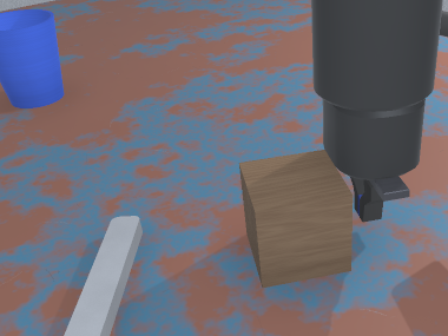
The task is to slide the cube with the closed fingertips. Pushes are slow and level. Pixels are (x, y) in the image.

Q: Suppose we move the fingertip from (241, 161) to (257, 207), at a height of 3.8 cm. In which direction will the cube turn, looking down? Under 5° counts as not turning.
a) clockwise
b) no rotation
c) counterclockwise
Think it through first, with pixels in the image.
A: In the image, it goes mostly down.
The center of mass is at (294, 216). Projected to the push's height, it's at (294, 207).
The push's line passes left of the center of mass.
Pushing down, left of the center of mass, turns it counterclockwise.
Answer: c
